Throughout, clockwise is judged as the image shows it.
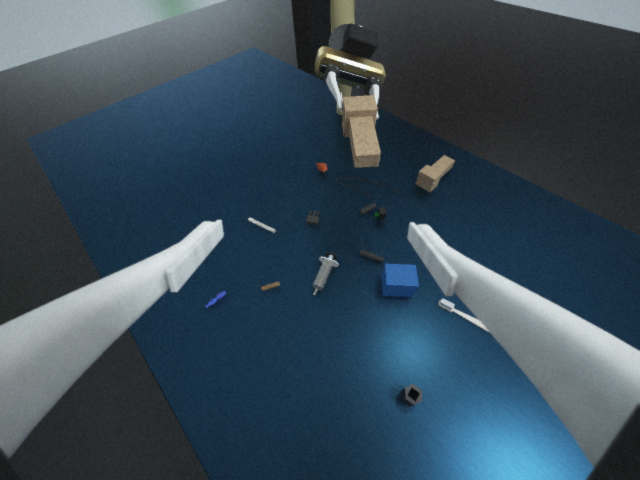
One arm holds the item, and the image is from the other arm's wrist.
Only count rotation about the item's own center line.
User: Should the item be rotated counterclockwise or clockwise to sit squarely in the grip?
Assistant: clockwise
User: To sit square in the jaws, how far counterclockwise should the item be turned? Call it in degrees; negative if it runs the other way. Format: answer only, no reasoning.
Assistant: -19
